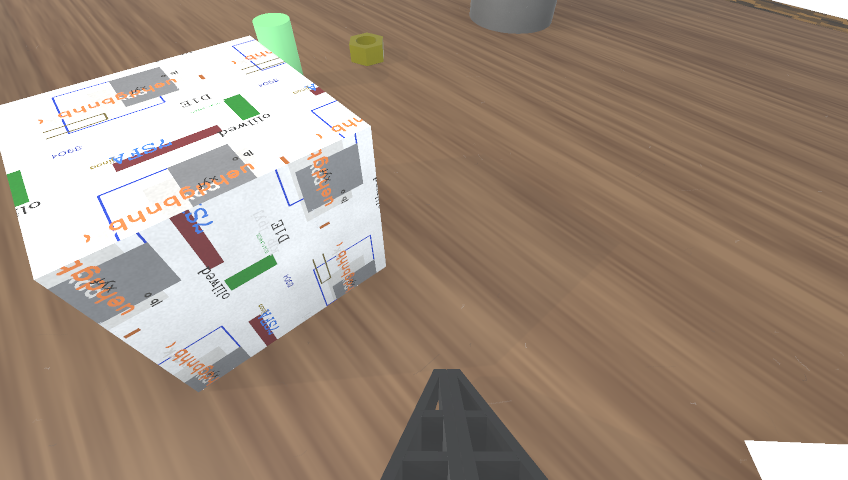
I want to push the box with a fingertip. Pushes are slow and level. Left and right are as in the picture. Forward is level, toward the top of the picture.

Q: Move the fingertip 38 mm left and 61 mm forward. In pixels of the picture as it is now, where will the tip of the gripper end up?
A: (357, 242)

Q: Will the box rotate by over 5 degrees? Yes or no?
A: Yes

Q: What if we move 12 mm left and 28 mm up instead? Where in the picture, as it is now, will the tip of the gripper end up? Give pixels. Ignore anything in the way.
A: (411, 346)

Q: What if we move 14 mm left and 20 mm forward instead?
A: (407, 325)
